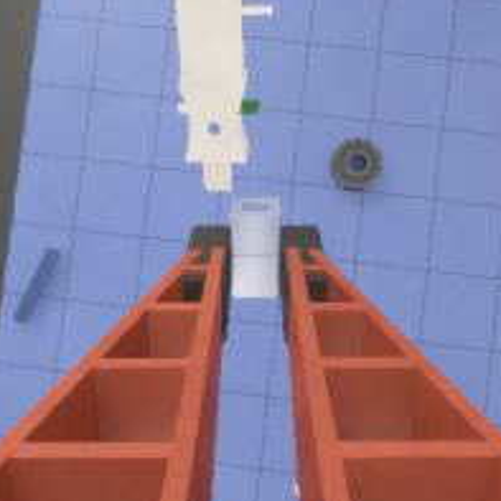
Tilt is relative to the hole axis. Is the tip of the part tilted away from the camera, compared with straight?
Yes

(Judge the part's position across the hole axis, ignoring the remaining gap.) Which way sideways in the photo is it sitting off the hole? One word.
left

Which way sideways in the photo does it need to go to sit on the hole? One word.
right
